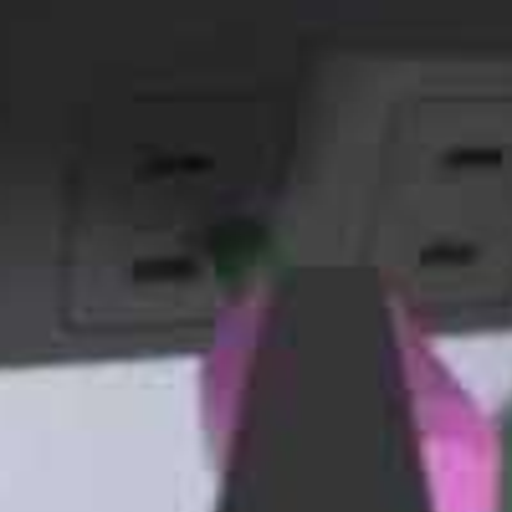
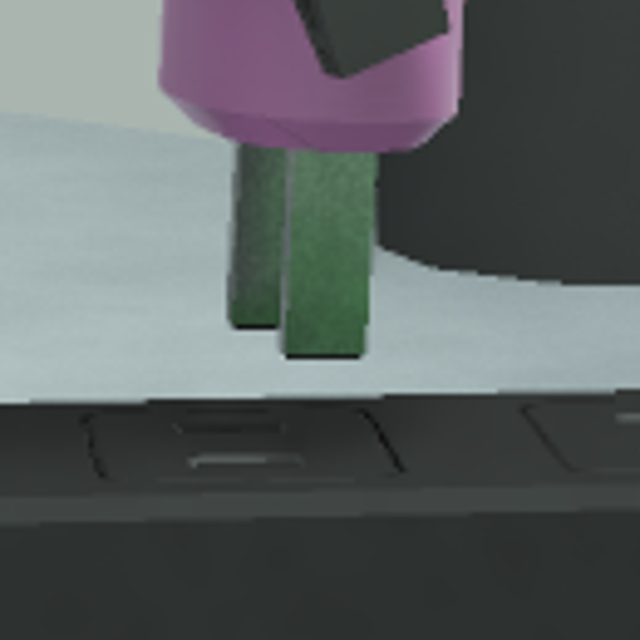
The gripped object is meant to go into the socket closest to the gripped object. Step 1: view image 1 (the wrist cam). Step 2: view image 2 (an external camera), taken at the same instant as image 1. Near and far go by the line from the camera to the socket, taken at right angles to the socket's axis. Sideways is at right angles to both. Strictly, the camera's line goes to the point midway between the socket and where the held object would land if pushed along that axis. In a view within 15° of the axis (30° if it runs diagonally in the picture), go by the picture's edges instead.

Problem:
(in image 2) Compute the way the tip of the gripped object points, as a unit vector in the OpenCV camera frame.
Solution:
[-0.05, 1.00, 0.09]

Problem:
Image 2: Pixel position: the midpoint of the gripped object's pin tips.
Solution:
(294, 343)

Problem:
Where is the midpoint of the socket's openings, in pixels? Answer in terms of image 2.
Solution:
(238, 443)

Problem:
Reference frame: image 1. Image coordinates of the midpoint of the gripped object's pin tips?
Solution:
(230, 280)

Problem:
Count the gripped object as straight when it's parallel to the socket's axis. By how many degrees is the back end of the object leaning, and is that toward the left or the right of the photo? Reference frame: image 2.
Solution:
3°, toward the right.

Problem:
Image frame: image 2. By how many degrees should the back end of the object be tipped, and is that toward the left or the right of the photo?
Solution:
3°, toward the left.

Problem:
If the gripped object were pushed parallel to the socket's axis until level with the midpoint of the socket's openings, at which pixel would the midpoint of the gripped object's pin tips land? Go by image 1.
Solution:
(206, 238)

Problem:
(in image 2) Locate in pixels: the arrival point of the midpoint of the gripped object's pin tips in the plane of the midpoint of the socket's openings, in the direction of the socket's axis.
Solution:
(295, 449)

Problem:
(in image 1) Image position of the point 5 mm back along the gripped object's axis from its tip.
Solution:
(248, 308)

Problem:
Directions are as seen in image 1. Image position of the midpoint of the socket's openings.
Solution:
(173, 218)

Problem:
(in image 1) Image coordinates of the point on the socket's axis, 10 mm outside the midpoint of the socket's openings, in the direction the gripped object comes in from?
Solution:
(202, 271)

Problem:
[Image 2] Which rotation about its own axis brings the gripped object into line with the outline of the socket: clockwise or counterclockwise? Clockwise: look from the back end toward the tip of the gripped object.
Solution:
clockwise

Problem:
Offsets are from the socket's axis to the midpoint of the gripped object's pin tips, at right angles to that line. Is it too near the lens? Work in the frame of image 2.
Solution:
Yes

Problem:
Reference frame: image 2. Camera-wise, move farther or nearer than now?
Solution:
Farther

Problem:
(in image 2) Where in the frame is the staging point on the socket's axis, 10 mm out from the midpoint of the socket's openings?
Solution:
(238, 311)

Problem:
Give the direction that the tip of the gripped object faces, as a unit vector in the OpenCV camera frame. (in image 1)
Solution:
[-0.38, -0.54, 0.75]

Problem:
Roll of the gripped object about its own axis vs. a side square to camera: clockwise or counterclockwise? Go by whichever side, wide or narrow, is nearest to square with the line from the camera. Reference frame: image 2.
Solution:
counterclockwise

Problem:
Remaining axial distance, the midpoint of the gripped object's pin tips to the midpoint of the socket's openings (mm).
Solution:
8.0 mm

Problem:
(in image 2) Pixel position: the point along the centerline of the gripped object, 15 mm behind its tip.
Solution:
(304, 142)
